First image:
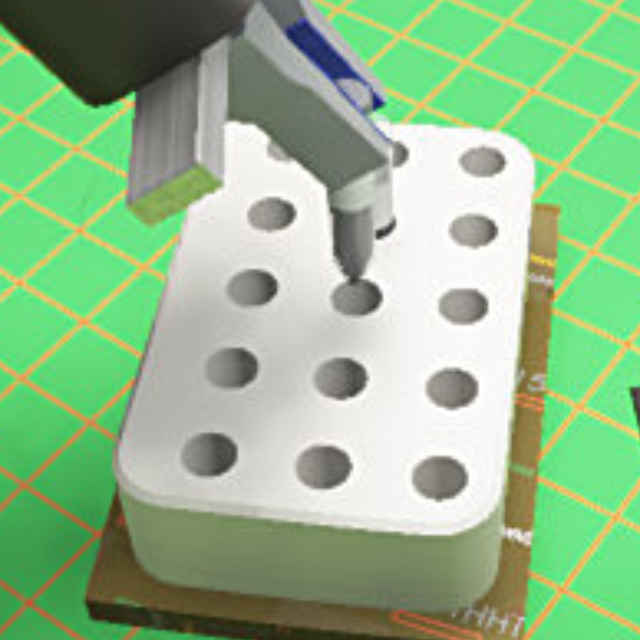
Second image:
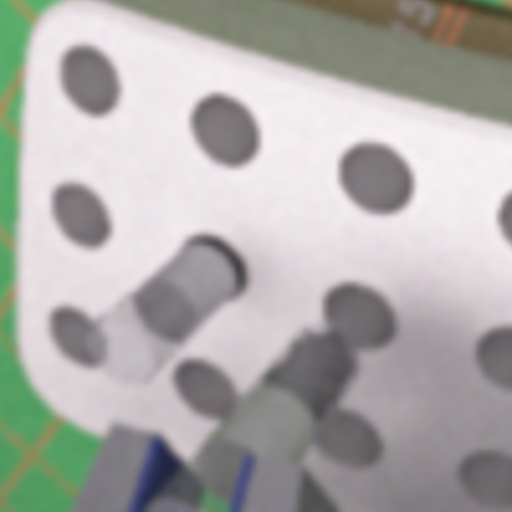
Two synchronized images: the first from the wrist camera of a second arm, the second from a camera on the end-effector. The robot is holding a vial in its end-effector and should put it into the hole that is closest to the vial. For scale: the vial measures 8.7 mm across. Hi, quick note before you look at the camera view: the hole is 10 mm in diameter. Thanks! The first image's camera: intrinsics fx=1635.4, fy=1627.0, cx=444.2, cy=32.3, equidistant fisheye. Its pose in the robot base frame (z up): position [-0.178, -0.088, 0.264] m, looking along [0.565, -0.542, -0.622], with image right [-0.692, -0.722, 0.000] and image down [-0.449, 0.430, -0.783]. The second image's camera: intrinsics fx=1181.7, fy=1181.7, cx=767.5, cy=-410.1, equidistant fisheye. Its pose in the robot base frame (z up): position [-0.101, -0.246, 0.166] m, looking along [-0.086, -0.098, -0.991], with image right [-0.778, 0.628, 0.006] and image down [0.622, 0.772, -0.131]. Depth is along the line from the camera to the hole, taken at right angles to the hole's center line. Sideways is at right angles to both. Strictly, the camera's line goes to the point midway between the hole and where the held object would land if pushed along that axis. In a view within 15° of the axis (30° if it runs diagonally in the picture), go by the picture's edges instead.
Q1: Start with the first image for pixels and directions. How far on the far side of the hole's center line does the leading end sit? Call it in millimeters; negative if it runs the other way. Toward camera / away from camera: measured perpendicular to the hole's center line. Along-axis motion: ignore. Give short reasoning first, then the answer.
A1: The first image: leading end at (354, 282), hole at (357, 297)
The second image: leading end at (346, 329), hole at (358, 316)
Let g be the gap along the axis, d the offset away from the first image's camera, and s the offset to the right in the first image
s ≈ -0.3 mm
In the first image it looks 2.7 mm out along the axis: 0.67 g + 0.74 d = 2.7
In the second image it looks -0.3 mm across the axis (right is positive): -0.83 d - 0.56 s = -0.3
Solving: g = 3.4 mm, d = 0.6 mm
Answer: 0.6
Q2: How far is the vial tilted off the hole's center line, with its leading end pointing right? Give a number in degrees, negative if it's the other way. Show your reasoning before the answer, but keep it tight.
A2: Leading end at (354, 282)
20 mm back along its center line: (350, 207)
If it were straight, that would be at (350, 207)
The difference has a component of 0.3 px right
At about 5.6 px/mm, that's 0.3 / 5.6 = 0.1 mm
Its tail end leans asin(0.1 / 20) = 0° that way
Answer: 0
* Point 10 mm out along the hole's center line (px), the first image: (355, 261)
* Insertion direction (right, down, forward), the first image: [0.00, 0.78, 0.62]
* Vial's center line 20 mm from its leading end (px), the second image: (287, 406)
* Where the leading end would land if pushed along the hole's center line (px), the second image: (354, 317)
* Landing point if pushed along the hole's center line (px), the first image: (355, 295)
